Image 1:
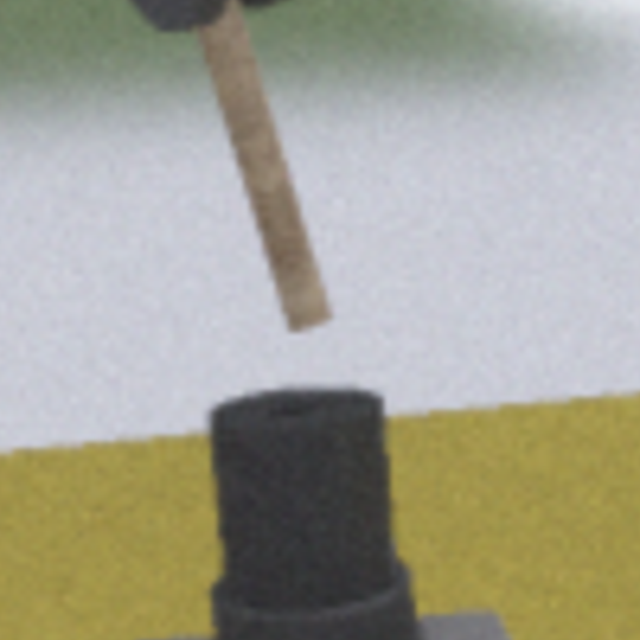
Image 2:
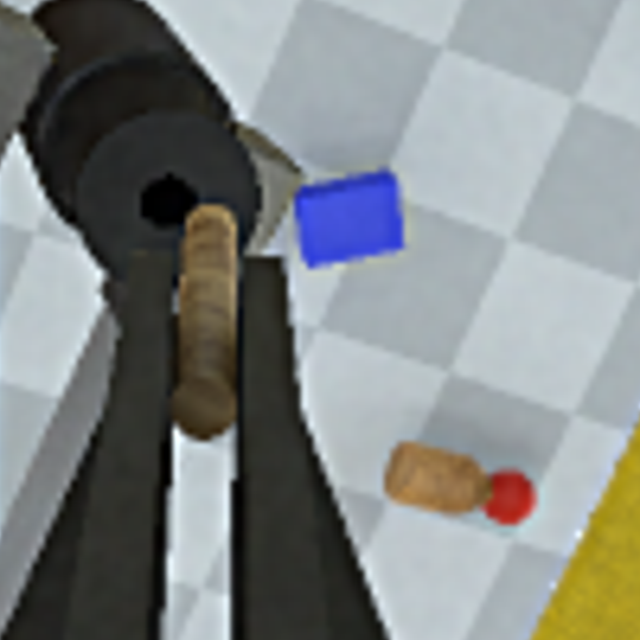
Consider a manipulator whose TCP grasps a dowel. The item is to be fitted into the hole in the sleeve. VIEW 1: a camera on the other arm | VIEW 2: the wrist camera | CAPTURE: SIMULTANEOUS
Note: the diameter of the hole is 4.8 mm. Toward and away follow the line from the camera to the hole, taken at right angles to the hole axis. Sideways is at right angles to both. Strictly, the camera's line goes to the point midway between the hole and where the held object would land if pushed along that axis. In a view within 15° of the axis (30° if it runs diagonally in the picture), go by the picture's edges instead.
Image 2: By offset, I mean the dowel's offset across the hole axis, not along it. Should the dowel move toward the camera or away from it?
toward

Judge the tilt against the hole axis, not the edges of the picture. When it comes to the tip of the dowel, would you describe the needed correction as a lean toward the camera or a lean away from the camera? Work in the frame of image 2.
Toward

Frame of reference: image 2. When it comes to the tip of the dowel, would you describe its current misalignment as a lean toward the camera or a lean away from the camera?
Away

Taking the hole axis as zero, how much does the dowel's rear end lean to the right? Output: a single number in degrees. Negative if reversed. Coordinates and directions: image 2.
-8
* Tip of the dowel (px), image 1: [310, 323]
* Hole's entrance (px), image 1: [295, 407]
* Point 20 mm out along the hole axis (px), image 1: [277, 201]
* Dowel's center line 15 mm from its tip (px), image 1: [265, 173]
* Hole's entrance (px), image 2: [168, 203]
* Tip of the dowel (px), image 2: [210, 229]
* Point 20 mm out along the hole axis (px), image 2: [210, 273]
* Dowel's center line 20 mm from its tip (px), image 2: [208, 290]
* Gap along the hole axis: 7.9 mm
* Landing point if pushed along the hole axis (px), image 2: [194, 204]
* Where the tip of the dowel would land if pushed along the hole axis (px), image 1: [317, 403]

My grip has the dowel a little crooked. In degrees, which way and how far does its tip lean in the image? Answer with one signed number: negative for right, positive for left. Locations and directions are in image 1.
-12°
